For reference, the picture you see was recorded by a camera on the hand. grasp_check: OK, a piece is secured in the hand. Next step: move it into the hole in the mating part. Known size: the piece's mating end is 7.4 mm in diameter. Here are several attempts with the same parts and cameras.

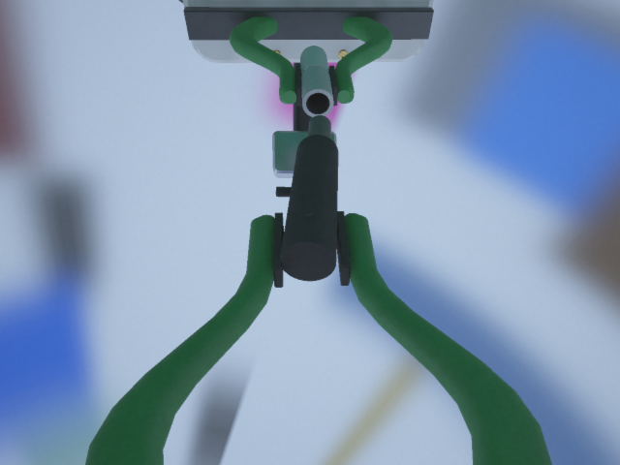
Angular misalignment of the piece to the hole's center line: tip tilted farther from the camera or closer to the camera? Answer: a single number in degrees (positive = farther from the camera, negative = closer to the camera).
3

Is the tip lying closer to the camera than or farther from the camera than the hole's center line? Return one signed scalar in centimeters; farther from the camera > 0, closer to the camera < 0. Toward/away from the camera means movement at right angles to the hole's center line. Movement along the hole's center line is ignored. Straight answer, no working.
0.2

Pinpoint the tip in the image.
[320, 125]

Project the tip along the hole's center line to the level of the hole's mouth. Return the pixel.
[318, 109]

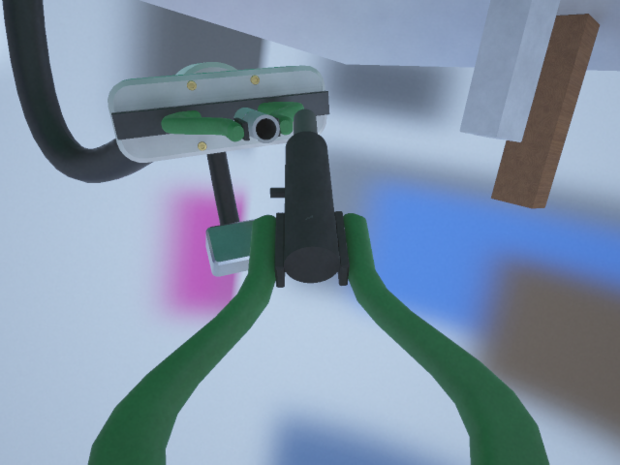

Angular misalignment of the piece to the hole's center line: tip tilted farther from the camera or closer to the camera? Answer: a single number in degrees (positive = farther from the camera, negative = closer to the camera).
7

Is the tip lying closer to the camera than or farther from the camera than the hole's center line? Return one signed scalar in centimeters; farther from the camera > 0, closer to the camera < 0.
0.3

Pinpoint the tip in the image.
[304, 118]

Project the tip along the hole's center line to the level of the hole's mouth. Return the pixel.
[281, 111]

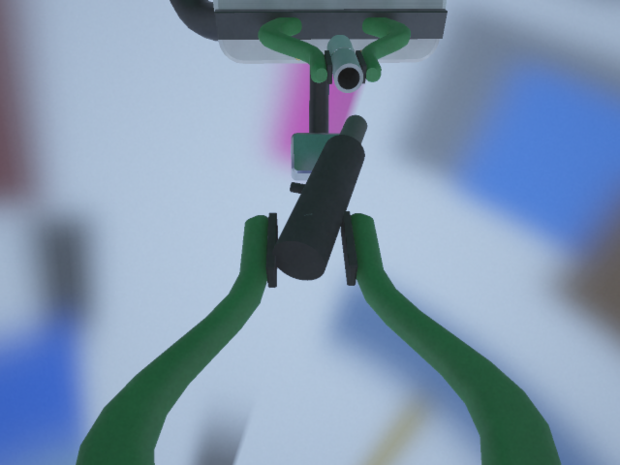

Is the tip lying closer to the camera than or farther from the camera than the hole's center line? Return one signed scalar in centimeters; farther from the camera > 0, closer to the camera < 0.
0.5

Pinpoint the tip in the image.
[356, 124]

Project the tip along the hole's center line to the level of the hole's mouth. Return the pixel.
[347, 93]

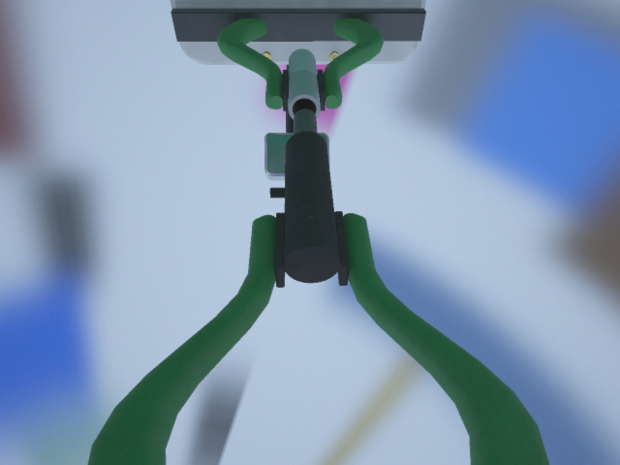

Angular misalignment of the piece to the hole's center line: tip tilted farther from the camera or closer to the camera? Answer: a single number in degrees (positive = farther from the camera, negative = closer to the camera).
0

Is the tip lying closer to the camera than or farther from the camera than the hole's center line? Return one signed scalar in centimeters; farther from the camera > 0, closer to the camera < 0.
0.0

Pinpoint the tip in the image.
[304, 118]

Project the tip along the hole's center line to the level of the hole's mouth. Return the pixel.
[304, 109]

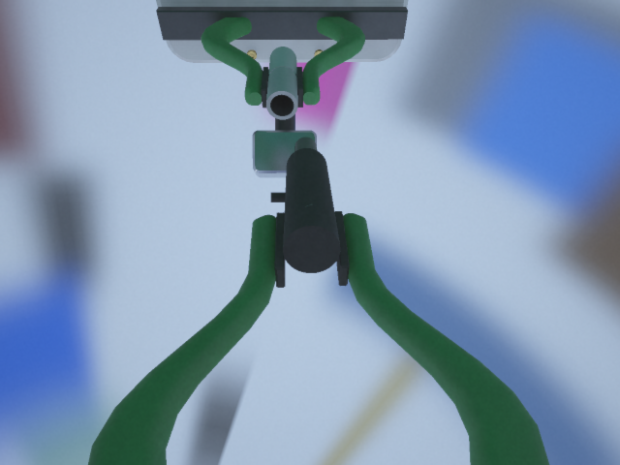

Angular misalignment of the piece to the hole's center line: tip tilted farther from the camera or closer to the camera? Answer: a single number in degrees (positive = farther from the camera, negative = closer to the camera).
13

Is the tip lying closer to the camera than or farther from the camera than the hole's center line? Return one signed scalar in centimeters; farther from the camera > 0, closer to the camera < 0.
1.0

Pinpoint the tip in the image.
[305, 147]

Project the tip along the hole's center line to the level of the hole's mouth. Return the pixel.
[304, 130]

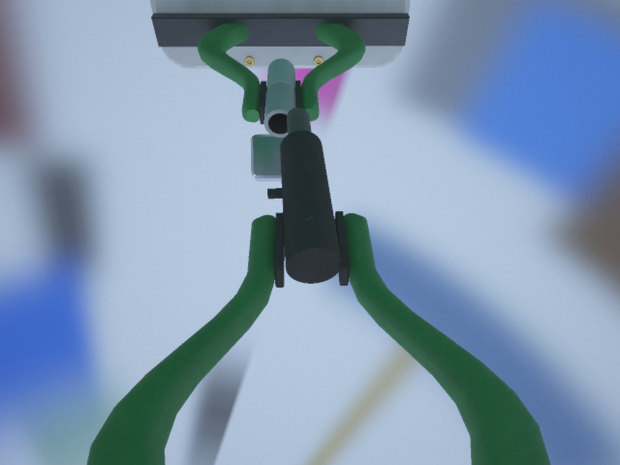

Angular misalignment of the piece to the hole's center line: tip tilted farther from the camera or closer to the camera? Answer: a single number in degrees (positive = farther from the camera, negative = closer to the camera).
1

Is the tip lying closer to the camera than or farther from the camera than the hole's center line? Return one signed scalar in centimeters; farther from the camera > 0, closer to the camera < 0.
-0.4

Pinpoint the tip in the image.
[297, 117]

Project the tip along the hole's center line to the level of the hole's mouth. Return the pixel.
[297, 112]

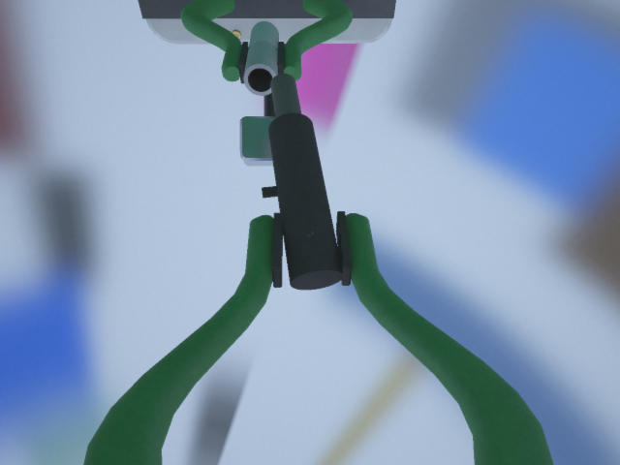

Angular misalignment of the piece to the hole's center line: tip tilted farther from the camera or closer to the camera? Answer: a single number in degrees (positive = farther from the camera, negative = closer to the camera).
-17

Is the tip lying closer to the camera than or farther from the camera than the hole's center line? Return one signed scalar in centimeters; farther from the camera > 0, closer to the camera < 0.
-0.6

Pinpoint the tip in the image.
[283, 82]

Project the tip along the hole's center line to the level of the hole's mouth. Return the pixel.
[283, 64]

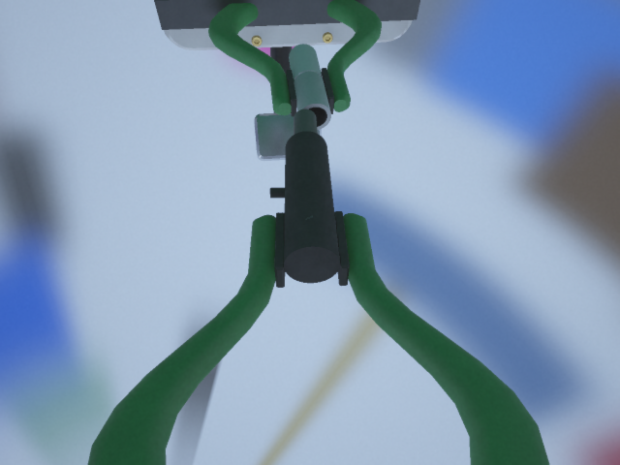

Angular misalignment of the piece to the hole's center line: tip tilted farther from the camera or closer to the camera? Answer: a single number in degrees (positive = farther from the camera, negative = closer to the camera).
8

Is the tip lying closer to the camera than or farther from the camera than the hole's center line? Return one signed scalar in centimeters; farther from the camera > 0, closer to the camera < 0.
-0.2

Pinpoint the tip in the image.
[304, 118]

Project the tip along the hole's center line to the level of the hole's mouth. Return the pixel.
[304, 115]
